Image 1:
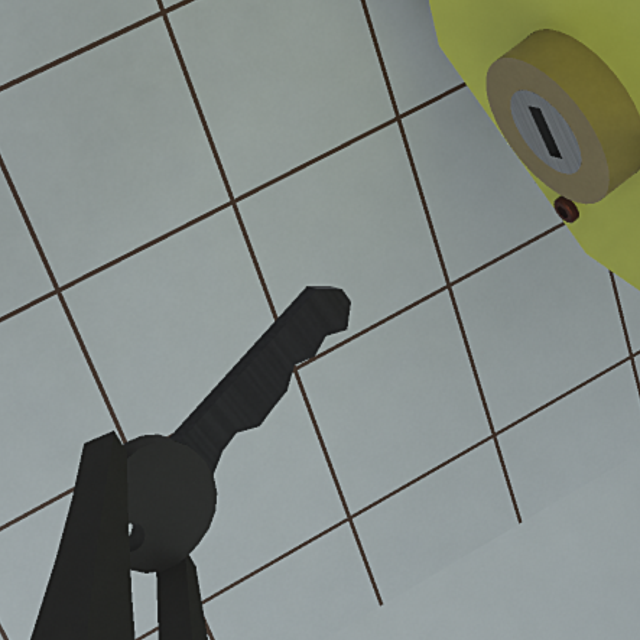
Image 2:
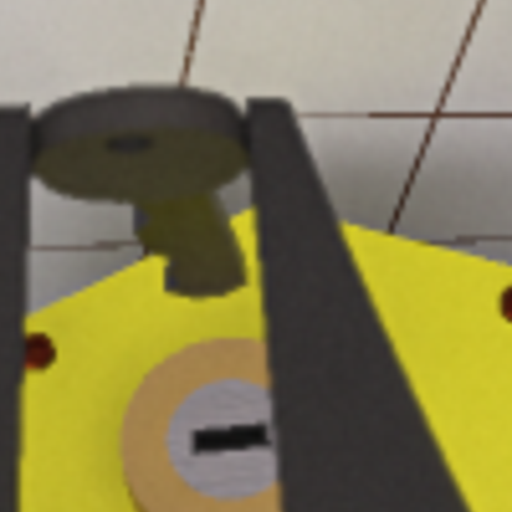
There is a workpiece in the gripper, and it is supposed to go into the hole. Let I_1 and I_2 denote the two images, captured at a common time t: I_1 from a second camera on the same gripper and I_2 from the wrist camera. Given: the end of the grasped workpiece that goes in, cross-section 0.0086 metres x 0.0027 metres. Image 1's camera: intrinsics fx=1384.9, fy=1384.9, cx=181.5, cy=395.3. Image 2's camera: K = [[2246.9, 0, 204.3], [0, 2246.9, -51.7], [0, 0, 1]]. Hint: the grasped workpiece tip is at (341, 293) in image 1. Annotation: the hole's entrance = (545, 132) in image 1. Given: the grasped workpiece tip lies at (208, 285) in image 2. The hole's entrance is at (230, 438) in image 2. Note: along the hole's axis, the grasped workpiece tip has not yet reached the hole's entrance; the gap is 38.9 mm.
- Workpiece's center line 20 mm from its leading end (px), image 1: (249, 395)
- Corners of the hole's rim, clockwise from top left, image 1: (527, 105), (540, 108), (563, 158), (550, 155)
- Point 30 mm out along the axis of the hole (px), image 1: (387, 253)
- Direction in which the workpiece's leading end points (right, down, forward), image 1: [0.66, -0.72, 0.21]
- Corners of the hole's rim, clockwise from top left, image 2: (190, 430), (268, 422), (270, 447), (193, 454)
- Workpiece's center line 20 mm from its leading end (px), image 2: (177, 222)
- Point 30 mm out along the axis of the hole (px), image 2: (218, 323)
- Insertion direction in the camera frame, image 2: [0.05, 0.58, 0.82]
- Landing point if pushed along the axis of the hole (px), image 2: (225, 439)
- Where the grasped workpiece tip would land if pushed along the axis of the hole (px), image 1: (547, 135)
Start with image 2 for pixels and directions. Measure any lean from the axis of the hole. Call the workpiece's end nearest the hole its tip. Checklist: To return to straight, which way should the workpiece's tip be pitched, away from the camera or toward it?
The tip should be pitched 9° toward the camera.
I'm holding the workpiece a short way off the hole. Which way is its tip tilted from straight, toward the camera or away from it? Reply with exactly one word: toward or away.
away
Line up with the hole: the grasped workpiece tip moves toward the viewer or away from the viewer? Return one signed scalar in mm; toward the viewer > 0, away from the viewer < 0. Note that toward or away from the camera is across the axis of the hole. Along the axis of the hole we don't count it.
0.0
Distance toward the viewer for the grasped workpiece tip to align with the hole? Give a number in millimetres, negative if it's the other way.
0.0
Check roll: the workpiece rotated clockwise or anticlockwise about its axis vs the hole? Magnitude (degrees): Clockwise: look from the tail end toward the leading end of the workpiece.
2° clockwise
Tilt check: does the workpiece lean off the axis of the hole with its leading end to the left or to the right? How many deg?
6° right
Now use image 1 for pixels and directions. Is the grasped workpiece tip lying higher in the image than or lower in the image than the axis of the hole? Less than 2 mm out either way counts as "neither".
neither
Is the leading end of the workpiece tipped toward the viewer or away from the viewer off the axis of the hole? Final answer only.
Away
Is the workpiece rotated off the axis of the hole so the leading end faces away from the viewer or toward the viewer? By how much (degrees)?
5° away
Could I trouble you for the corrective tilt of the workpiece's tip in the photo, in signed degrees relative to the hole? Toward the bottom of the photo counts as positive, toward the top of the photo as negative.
+10°
